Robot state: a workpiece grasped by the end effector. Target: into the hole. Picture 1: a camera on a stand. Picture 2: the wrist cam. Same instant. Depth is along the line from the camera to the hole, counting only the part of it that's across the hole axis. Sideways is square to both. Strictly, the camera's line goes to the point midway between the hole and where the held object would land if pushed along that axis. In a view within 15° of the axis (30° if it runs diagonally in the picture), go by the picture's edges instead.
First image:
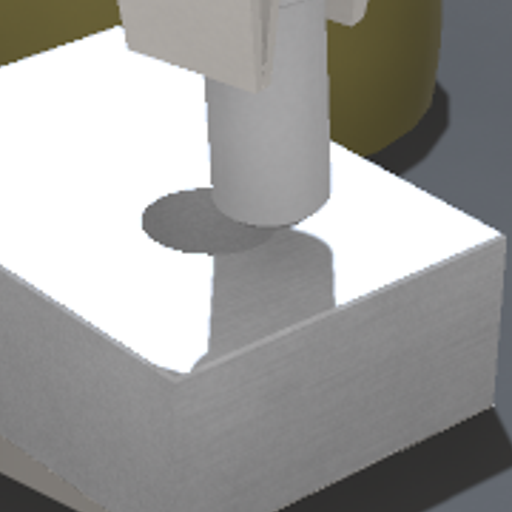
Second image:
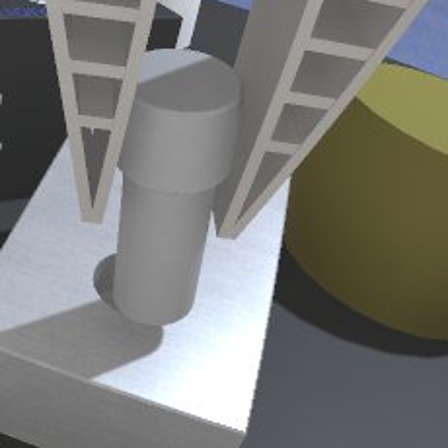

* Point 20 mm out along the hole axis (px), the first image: (210, 60)

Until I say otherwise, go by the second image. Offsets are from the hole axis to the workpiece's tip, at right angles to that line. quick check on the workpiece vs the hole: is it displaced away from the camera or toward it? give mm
toward the camera, 6.7 mm

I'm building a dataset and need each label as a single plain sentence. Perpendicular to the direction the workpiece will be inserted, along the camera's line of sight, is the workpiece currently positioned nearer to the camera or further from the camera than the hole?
It is positioned nearer to the camera.
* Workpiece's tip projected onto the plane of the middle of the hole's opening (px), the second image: (147, 316)
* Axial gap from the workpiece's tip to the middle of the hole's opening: 3.6 mm
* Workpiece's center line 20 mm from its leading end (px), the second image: (165, 211)
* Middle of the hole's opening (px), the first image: (209, 220)

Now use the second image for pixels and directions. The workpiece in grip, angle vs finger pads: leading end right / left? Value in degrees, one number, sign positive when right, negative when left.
7

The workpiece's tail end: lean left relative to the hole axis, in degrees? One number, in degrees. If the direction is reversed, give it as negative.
7

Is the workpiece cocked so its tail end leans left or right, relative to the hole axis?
Left
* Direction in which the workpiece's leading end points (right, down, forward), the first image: [0.05, 0.72, 0.70]
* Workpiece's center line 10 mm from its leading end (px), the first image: (268, 130)
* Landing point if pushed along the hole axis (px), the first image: (271, 233)
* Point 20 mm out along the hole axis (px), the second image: (163, 197)
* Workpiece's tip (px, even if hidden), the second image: (152, 302)
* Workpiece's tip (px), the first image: (272, 205)
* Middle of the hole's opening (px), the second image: (137, 283)

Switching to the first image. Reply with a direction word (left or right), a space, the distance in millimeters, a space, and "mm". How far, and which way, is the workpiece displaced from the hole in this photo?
right 7.2 mm

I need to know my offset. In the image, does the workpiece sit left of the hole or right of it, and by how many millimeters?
Right of it, 7.2 mm
